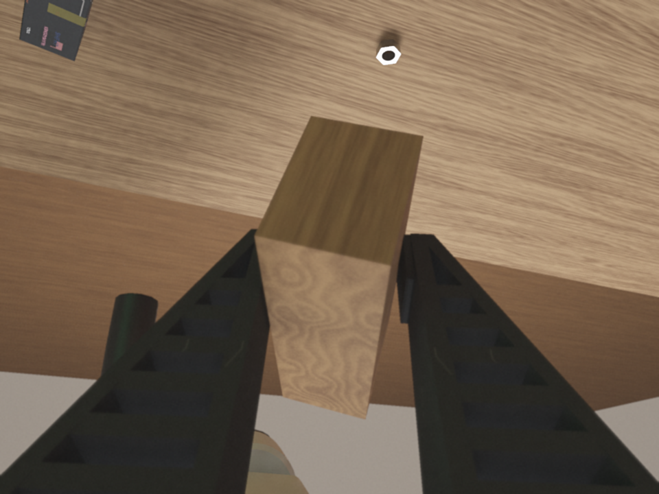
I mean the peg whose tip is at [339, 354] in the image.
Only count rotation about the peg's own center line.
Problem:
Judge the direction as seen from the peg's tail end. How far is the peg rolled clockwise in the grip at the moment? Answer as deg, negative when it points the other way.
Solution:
13.3
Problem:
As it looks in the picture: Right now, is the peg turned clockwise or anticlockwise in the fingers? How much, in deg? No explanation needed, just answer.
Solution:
Clockwise, 13.3 degrees
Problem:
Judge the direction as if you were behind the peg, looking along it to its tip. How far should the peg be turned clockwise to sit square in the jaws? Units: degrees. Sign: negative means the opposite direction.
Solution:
-13.3
